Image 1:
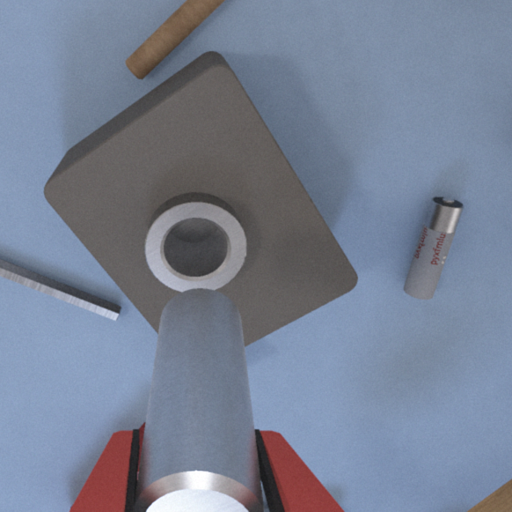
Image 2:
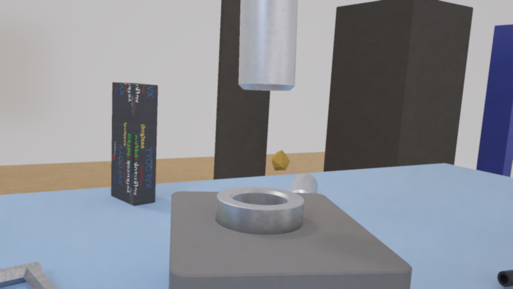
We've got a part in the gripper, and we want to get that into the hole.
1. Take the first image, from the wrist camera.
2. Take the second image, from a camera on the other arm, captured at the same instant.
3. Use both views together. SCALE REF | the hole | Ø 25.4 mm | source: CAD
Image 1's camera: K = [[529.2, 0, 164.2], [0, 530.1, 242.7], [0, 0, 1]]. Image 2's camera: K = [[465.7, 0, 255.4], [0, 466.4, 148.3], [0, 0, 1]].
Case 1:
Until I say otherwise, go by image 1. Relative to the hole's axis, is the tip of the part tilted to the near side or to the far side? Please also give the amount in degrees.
2.5 degrees to the far side
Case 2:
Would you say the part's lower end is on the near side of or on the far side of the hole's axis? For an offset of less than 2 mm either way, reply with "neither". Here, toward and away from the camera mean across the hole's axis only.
neither
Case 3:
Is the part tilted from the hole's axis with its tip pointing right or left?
Right
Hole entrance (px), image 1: (195, 250)
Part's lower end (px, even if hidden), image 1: (200, 320)
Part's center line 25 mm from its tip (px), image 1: (200, 370)
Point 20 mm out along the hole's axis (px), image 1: (197, 275)
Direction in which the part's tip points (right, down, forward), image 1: [0.07, -0.40, 0.92]
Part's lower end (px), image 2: (266, 89)
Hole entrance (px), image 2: (260, 196)
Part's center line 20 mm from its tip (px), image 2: (268, 43)
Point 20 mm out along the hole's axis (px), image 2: (263, 153)
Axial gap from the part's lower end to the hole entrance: 48.7 mm
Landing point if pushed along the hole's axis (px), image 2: (260, 196)
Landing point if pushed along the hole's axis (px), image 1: (195, 250)
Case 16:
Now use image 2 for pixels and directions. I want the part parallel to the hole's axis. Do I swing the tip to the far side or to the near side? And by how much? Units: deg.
3.2 degrees to the far side
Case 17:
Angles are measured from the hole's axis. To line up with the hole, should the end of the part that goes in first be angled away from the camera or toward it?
away
